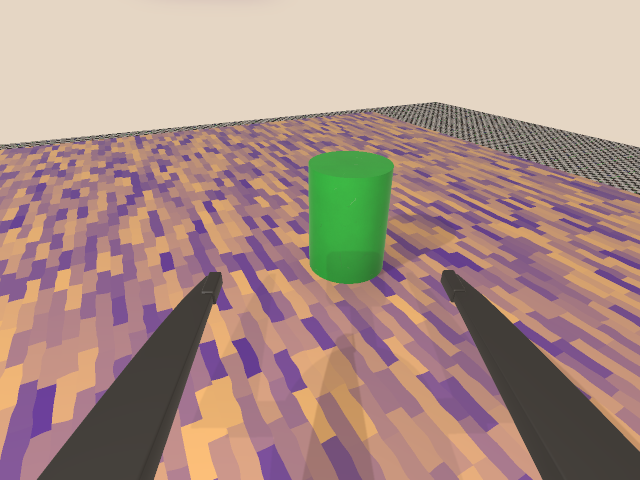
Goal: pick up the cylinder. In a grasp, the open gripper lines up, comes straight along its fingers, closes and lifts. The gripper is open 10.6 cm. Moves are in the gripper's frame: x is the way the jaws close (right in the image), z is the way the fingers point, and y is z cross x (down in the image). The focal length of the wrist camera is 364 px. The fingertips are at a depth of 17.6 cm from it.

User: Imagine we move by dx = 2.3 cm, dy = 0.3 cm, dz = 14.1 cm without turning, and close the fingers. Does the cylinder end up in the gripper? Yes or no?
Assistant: Yes

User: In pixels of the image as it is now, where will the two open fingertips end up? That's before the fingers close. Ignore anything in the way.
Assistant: [286, 177] and [415, 177]

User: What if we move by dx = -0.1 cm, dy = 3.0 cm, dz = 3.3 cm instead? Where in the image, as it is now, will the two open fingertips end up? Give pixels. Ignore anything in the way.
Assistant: [238, 285] and [414, 284]

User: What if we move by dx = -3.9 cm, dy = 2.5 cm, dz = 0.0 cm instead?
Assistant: [152, 318] and [358, 316]

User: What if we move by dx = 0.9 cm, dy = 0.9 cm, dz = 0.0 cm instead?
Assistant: [243, 291] and [456, 289]

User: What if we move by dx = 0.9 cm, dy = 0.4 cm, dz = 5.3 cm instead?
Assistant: [256, 231] and [428, 231]

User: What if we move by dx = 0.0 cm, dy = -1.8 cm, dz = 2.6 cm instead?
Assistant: [228, 220] and [431, 219]

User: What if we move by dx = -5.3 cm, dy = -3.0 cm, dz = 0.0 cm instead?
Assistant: [91, 222] and [334, 221]

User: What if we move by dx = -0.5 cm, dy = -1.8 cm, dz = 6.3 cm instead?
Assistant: [232, 191] and [406, 190]

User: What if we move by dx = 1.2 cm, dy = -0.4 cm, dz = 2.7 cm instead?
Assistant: [253, 242] and [448, 241]
